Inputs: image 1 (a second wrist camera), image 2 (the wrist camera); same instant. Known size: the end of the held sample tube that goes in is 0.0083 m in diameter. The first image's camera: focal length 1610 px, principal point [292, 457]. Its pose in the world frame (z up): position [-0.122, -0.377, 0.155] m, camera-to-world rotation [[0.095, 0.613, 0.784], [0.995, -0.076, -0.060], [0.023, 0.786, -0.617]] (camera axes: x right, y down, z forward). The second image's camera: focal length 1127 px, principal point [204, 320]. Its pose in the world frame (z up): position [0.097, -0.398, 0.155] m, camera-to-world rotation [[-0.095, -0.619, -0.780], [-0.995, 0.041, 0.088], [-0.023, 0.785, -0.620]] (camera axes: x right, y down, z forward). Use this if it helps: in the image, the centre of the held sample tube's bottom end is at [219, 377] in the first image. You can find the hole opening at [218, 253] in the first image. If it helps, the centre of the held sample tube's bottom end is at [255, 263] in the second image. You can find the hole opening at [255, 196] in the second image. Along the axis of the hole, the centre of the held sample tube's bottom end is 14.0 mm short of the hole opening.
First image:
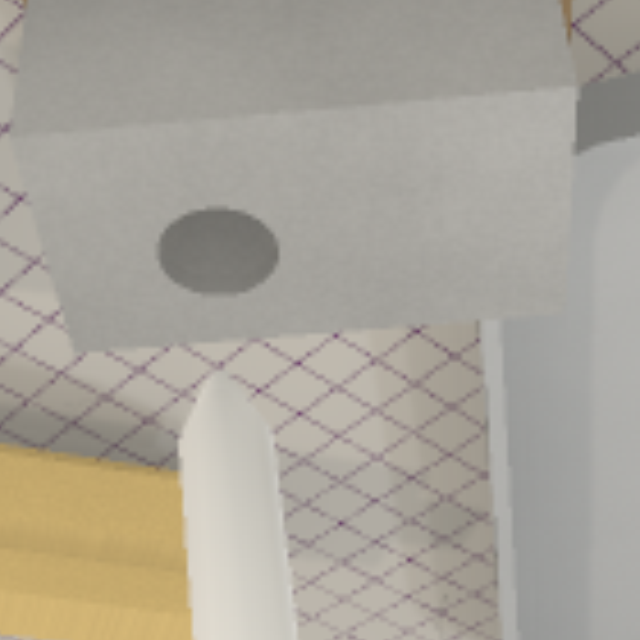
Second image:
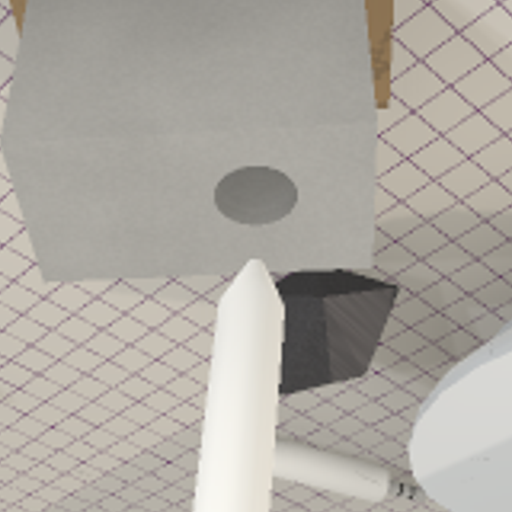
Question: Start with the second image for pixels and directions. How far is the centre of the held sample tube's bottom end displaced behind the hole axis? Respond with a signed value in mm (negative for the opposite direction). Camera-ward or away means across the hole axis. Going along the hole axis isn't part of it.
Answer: -1.9
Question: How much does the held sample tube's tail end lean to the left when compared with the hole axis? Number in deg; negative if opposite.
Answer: 5
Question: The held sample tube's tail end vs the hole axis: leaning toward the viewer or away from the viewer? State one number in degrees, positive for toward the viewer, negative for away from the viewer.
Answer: 0
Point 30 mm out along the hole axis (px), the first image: [216, 507]
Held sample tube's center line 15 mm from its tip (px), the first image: [232, 510]
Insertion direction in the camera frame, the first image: [-0.02, -0.79, 0.62]
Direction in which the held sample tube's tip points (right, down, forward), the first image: [-0.10, -0.79, 0.61]
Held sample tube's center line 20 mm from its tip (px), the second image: [243, 389]
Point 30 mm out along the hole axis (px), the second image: [257, 372]
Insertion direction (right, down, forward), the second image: [0.02, -0.78, 0.62]
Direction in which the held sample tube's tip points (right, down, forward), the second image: [0.10, -0.78, 0.62]
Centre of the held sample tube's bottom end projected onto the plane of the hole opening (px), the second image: [255, 186]
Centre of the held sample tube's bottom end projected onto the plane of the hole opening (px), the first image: [220, 267]
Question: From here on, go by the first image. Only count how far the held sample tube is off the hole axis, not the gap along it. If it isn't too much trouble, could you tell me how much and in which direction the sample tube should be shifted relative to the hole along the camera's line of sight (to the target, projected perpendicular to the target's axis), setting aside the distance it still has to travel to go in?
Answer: 1.8 mm toward the camera
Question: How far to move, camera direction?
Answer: 1.8 mm toward the camera.
